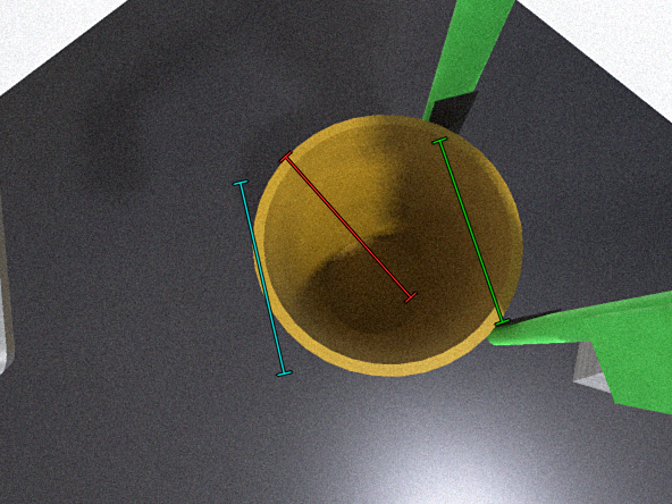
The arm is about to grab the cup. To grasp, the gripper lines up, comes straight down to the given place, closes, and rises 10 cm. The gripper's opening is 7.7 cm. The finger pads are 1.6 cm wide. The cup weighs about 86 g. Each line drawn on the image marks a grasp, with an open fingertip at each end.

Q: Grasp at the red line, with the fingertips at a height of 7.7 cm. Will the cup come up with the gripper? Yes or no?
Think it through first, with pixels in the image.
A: Open fingertips: (285, 156) and (410, 297)
Way in: clear.
The fingers overlap it by 3.1 cm from their tips.
Width at the pads: 0.4 cm
Once gripped, the pads press on it head-on.
Weight: about 86 g
Center of mass: (378, 269), 4.0 cm horizontally from the middle of where it's gripped
The pads can hold that.
Answer: Yes
